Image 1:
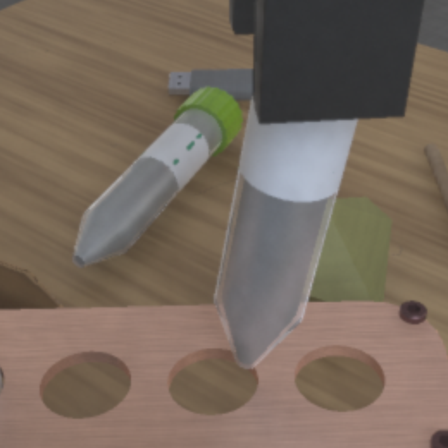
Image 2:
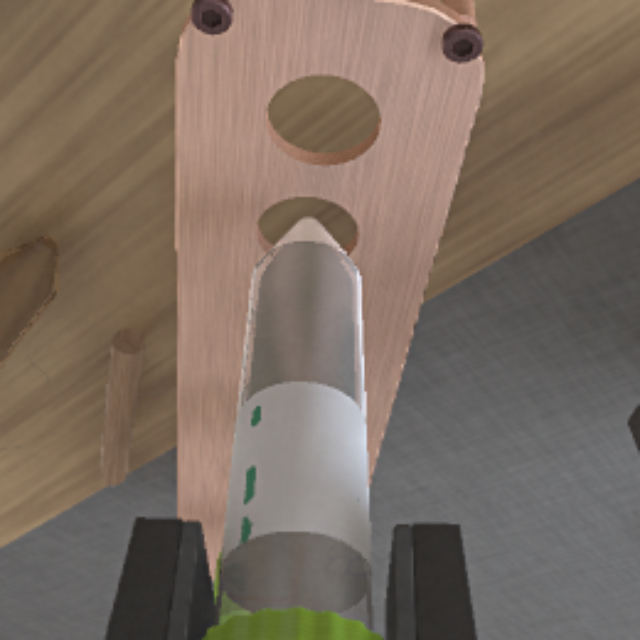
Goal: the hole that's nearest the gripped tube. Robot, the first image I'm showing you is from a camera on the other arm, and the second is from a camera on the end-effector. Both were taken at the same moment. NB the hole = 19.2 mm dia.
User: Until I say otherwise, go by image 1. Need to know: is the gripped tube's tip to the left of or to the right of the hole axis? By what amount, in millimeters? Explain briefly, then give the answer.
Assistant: Leading end at [246, 360], hole at [212, 380]
Gap along the axis ≈ 5.3 mm
Pushed straight in, it lands at [246, 378]
Its miss has a component of 33.6 px to the right
Scale that way ≈ 4.73 px/mm
Offset = 33.6 / 4.73 = 7.1 mm
So: 7.1 mm right
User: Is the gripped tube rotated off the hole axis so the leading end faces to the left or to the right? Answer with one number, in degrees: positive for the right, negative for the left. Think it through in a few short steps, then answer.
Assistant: Leading end at [246, 360]
50 mm back along its center line: [292, 161]
If it were straight, that would be at [243, 158]
The difference has a component of 49.2 px to the right
At about 5.75 px/mm, that's 49.2 / 5.75 = 8.6 mm
Its tail end leans asin(8.6 / 50) = 10° that way, so its leading end points to the left
So: -10
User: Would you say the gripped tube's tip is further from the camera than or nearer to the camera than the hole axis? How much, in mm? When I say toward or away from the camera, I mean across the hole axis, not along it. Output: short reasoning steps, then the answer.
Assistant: Image 1: leading end at [246, 360], hole at [212, 380]
Image 2: leading end at [308, 227], hole at [307, 234]
Let g be the gap along the axis, d the offset away from image 1's camera, and s the offset to the right in image 1
s ≈ 7.1 mm
In image 1 it looks 3.6 mm out along the axis: 0.68 g + 0.73 d - 0.02 s = 3.6
In image 2 it looks 0.1 mm across the axis (right is positive): -1.0 d + 0.05 s = 0.1
Solving: g = 5.2 mm, d = 0.3 mm
So: 0.3 mm further
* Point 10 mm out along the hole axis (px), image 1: [211, 346]
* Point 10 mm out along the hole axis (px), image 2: [305, 274]
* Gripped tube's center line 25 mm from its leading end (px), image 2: [305, 320]
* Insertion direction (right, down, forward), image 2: [0.01, -0.74, 0.67]
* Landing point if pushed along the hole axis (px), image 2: [309, 206]
